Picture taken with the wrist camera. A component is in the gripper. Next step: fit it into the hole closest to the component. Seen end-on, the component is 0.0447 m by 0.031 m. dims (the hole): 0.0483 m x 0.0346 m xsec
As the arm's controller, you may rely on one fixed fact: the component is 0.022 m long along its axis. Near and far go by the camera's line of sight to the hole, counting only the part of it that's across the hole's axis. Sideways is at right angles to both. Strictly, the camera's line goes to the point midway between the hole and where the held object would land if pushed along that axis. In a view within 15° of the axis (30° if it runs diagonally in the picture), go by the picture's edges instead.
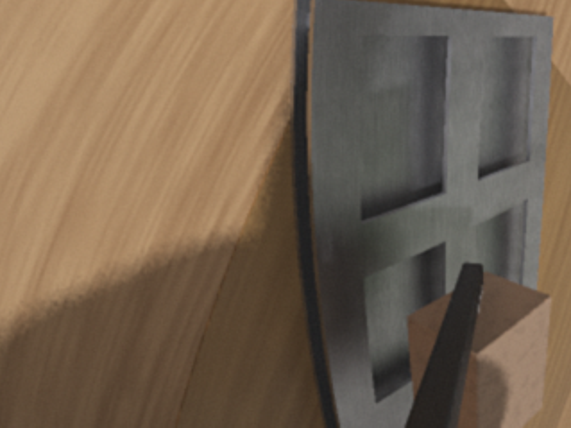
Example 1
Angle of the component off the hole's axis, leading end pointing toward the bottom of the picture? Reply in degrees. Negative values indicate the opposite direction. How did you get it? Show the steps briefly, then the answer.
Leading end at (450, 353)
20 mm back along its center line: (509, 383)
If it were straight, that would be at (511, 380)
The difference has a component of 3.2 px toward the bottom of the picture
At about 3.55 px/mm, that's 3.2 / 3.55 = 0.9 mm
Its rear end leans asin(0.9 / 20) = 3° that way, so its leading end points toward the top of the picture
So: -3
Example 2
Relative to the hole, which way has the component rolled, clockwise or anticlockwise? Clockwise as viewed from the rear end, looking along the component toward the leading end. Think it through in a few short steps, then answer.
Across its leading end, its midline runs from (411, 379) to (484, 330)
Matched to the hole, that would run from (411, 377) to (484, 331)
So it's rolled about 2° anticlockwise
So: anticlockwise
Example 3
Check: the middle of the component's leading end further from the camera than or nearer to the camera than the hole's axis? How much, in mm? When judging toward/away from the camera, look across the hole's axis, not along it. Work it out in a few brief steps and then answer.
Leading end at (450, 353), hole at (410, 324)
Gap along the axis ≈ 18.3 mm
Pushed straight in, it lands at (401, 329)
Its miss has a component of 4.8 px nearer to the camera
Scale that way ≈ 1.88 px/mm
Offset = 4.8 / 1.88 = 2.6 mm
So: nearer, 2.6 mm
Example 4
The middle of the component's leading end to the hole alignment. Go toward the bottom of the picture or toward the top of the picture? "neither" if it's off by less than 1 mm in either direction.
up
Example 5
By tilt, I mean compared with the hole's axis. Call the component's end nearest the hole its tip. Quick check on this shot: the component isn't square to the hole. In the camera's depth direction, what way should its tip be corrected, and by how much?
Toward the camera, 2°
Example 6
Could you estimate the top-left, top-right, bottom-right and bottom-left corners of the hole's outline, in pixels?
(363, 278), (445, 240), (446, 357), (375, 404)
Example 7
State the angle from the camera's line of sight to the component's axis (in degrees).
59°
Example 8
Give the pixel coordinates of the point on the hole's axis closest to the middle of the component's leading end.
(458, 347)
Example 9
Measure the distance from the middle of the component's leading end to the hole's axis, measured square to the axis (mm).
3.7 mm
